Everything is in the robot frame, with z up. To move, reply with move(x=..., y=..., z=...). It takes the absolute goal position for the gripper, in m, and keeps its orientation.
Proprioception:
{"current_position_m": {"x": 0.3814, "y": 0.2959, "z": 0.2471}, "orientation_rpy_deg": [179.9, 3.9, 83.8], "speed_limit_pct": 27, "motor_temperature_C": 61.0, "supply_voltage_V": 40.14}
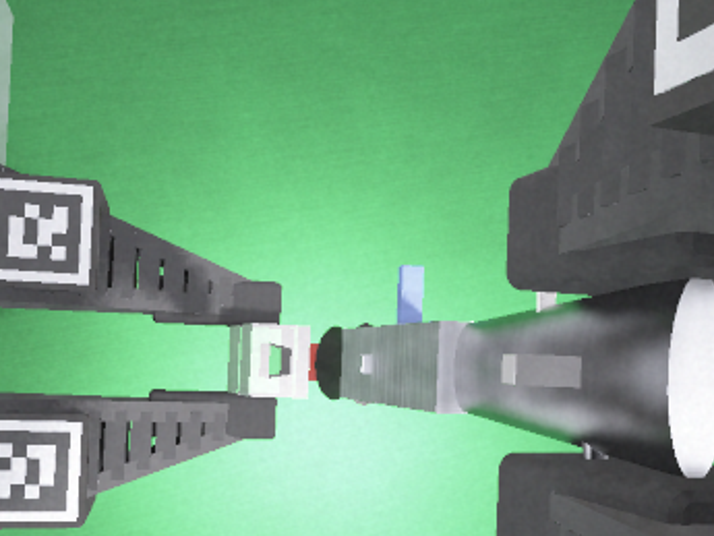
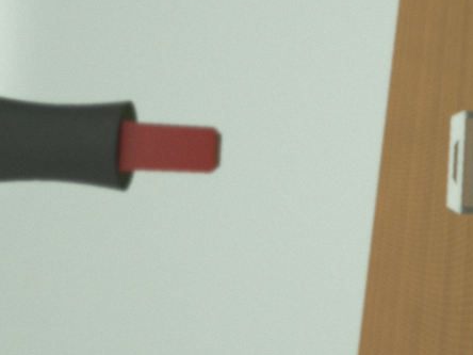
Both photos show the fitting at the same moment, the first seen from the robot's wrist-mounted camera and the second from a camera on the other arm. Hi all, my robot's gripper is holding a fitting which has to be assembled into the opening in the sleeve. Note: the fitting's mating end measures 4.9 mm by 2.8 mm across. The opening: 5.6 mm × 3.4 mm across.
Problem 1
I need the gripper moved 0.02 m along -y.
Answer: move(x=0.3814, y=0.2759, z=0.2471)
